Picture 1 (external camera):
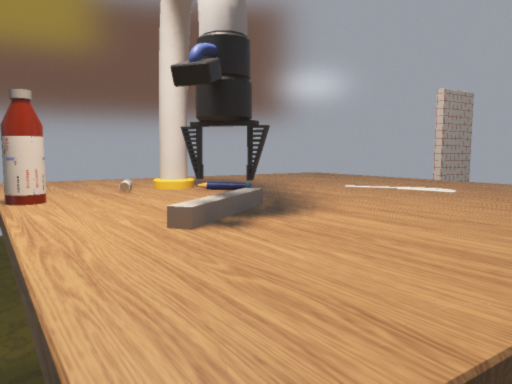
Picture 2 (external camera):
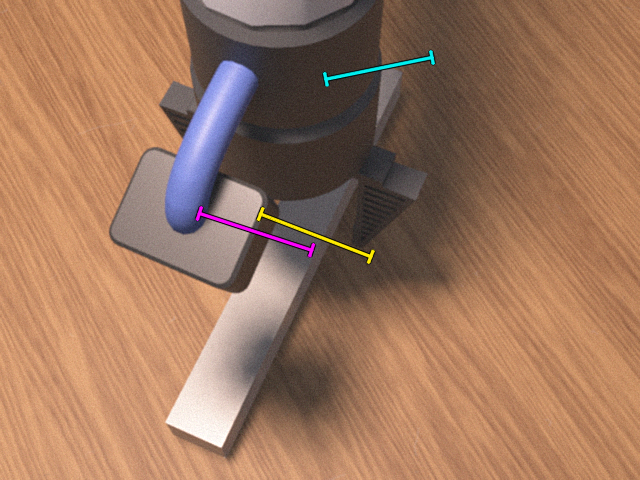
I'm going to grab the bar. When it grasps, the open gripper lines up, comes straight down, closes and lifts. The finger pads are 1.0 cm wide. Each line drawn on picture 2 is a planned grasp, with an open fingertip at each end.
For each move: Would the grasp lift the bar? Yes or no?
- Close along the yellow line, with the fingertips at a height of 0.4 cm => Yes
